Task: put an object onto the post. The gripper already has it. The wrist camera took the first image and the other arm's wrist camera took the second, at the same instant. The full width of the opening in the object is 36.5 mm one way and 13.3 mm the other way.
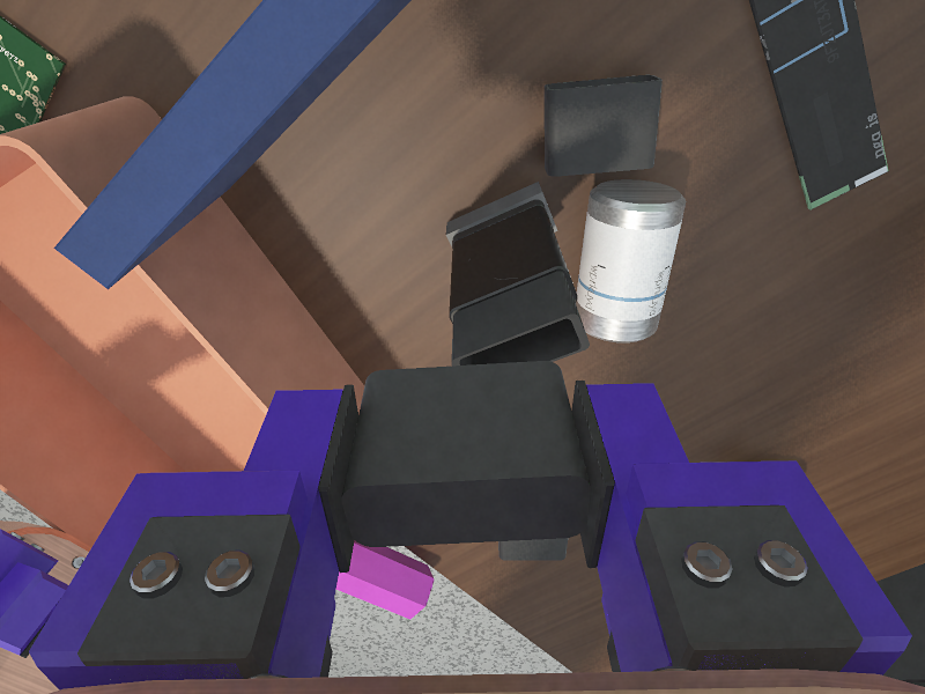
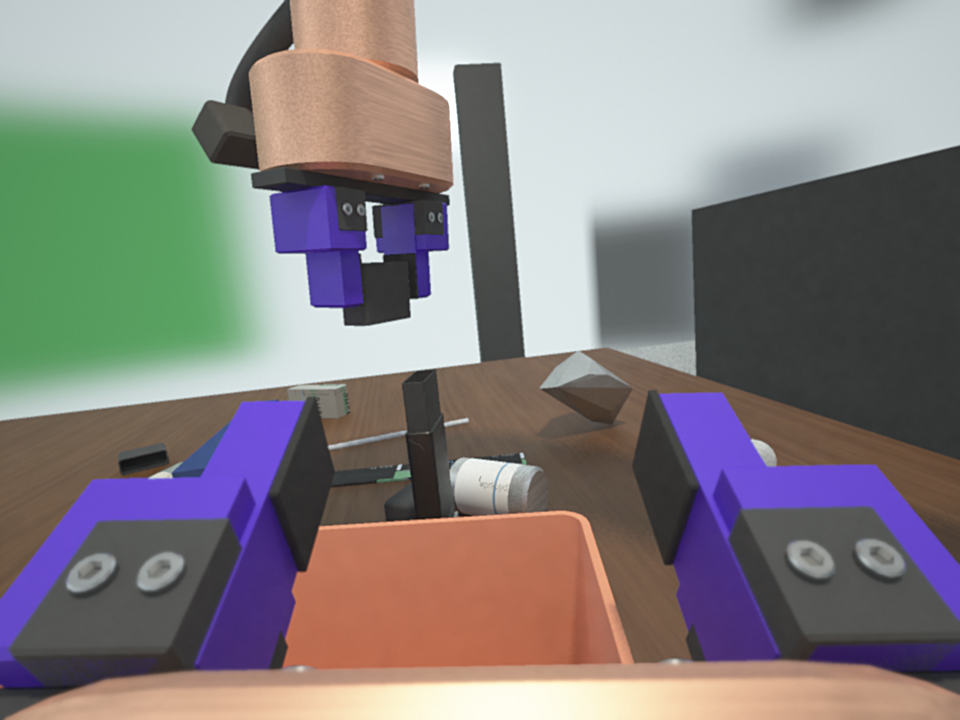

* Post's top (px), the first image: (519, 354)
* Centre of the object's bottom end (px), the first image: (464, 394)
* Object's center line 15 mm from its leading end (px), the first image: (465, 449)
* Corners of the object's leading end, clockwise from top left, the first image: (362, 370), (562, 358), (559, 417), (375, 427)
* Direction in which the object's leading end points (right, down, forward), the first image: [-0.01, -0.58, 0.81]
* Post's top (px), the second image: (419, 375)
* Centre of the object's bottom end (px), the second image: (379, 321)
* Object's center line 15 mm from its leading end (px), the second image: (376, 291)
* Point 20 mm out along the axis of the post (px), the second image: (415, 337)
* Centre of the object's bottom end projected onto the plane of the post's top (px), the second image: (386, 381)
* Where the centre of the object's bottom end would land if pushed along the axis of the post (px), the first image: (464, 319)
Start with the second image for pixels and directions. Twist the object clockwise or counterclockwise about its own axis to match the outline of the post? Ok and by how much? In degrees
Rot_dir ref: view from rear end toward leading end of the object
21 degrees counterclockwise
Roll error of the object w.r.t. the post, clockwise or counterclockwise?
Clockwise
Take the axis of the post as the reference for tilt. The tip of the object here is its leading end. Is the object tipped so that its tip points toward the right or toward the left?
Its tip points toward the left.
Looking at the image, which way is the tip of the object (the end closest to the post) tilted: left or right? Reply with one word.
left
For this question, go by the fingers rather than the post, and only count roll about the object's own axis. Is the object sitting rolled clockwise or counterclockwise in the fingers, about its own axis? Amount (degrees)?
3 degrees counterclockwise
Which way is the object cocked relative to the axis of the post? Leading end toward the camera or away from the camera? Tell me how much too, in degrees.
1 degree away
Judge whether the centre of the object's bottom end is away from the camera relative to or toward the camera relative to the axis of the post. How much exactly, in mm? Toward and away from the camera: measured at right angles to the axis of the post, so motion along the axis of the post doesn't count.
4 mm toward
